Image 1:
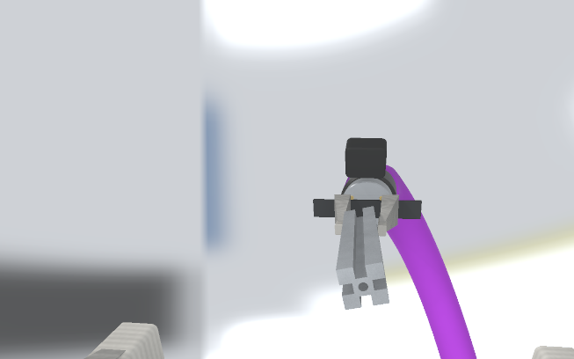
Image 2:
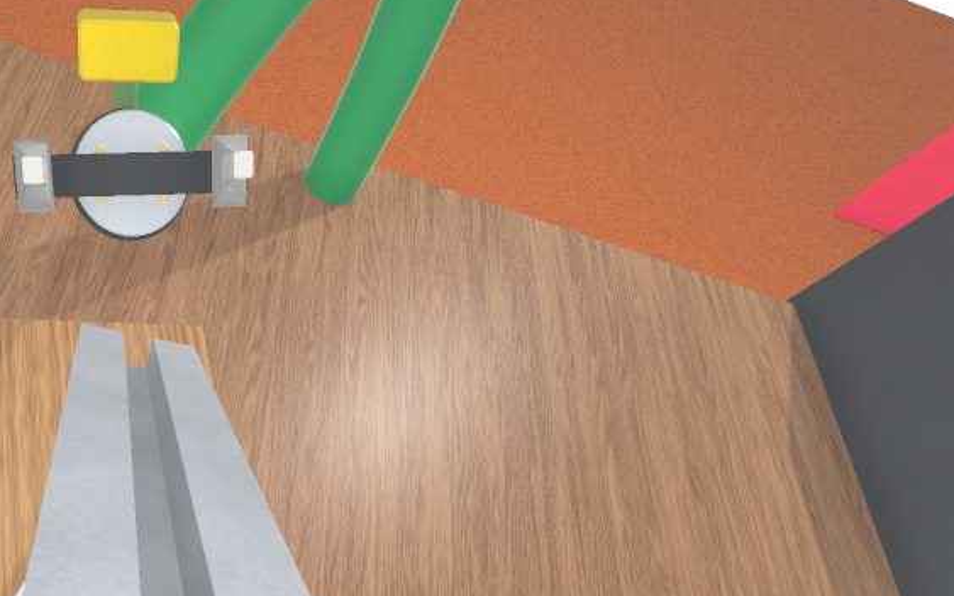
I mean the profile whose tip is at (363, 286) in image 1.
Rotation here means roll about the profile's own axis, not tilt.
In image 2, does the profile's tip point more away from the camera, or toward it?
Away
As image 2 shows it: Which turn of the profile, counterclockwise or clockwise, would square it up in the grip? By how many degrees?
Counterclockwise, 11°
